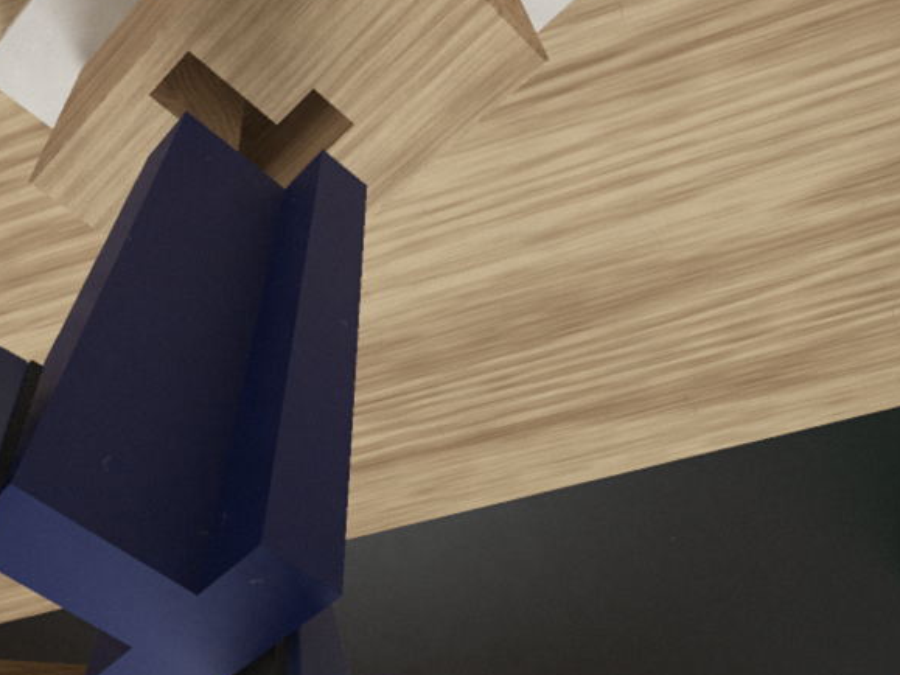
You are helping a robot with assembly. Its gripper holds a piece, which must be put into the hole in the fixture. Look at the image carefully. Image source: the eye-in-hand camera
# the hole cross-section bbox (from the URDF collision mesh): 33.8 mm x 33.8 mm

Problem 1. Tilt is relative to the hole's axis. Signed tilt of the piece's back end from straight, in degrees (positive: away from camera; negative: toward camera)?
-3°

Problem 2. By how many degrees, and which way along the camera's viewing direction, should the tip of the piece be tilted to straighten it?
3° toward the camera

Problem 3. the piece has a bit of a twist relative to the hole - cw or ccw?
ccw

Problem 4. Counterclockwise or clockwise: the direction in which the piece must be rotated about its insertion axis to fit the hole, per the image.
clockwise

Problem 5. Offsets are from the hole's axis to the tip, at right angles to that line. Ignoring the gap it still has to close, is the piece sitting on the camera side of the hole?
No

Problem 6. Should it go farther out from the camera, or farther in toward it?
Farther in toward the camera, 1.8 mm.

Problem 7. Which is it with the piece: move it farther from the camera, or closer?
Move it closer to the camera, 1.8 mm.

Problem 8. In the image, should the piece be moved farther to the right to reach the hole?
No

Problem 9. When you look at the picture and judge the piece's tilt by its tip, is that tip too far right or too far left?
The tip is too far right.

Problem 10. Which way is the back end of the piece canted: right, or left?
It's canted left.

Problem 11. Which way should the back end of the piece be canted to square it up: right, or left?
It should be canted right.
